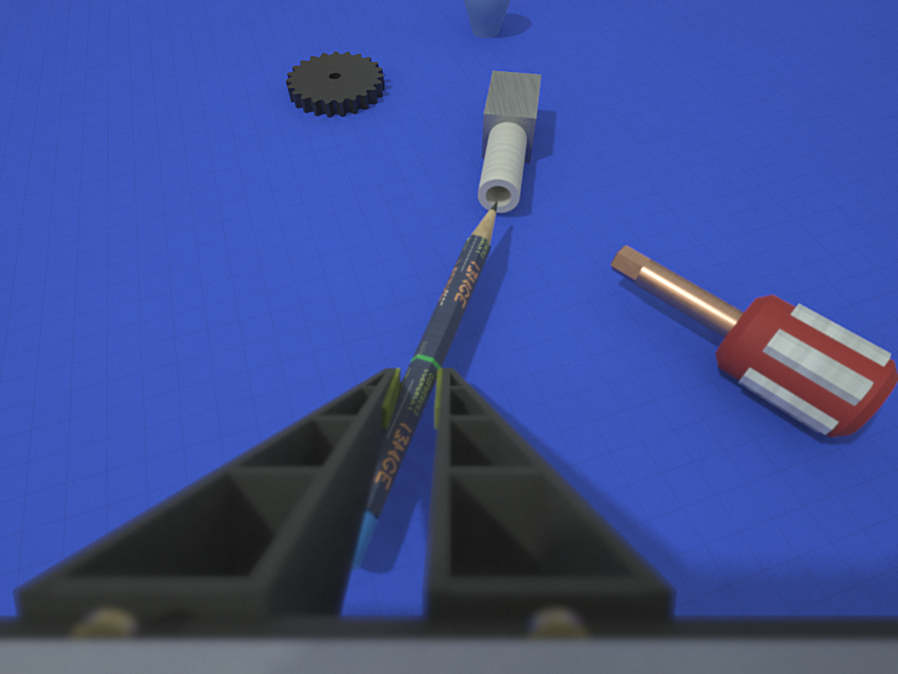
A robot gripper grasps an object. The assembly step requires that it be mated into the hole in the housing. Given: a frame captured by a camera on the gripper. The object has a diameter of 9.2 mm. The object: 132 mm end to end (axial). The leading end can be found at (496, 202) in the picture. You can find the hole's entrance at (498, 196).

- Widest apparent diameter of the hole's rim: 26 px
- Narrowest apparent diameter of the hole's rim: 21 px
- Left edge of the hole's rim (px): (485, 194)
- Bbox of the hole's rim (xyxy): [485, 185, 511, 206]
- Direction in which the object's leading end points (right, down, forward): [0.32, -0.77, 0.55]
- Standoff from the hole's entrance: 8.3 mm
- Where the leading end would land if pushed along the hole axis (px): (499, 188)
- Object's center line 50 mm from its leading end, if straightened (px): (479, 309)
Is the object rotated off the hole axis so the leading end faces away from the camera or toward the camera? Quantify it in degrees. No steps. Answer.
Toward, 1°
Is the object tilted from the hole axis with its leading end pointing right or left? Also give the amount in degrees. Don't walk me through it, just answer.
Right, 10°
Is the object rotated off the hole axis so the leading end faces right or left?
Right
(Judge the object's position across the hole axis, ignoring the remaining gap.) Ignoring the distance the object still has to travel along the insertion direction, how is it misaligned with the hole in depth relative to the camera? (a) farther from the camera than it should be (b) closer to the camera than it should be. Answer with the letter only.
b
